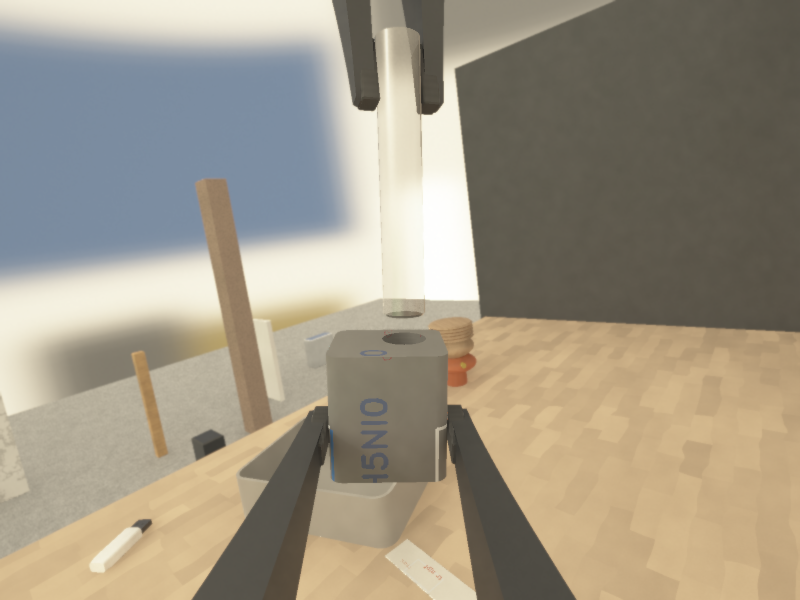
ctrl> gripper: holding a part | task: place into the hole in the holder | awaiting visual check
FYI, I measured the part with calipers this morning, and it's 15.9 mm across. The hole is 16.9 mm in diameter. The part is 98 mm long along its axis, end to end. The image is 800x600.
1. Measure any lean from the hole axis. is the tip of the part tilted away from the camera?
no

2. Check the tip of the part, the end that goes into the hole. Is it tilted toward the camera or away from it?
Toward the camera
